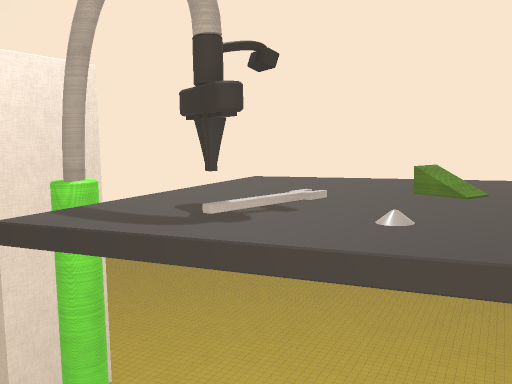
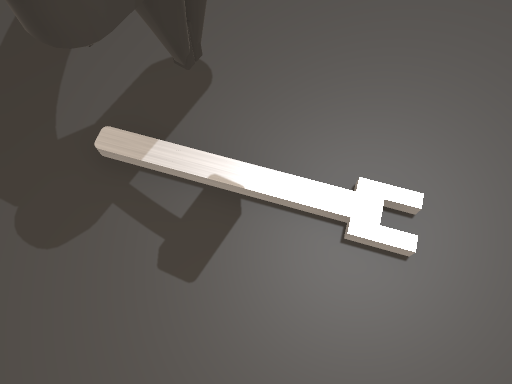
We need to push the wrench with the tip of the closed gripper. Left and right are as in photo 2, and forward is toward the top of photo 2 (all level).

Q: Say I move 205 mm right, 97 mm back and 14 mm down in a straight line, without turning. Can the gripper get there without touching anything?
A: Yes
